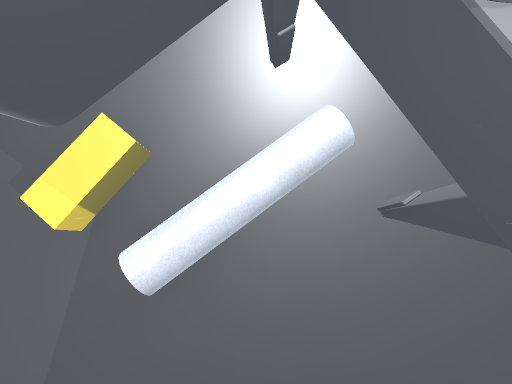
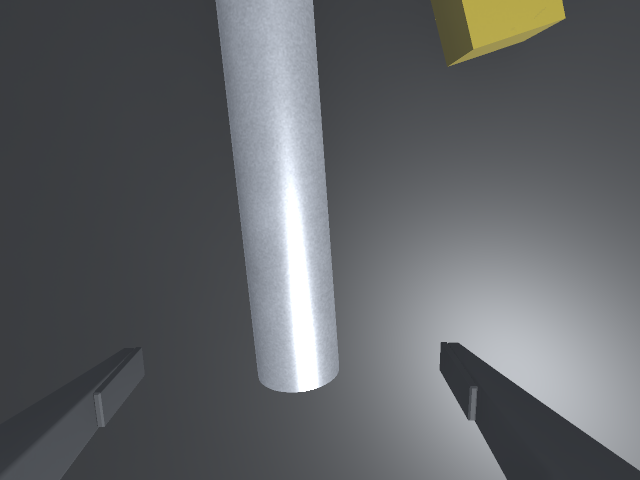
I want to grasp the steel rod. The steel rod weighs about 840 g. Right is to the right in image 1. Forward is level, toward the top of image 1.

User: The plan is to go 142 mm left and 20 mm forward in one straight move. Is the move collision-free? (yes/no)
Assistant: no
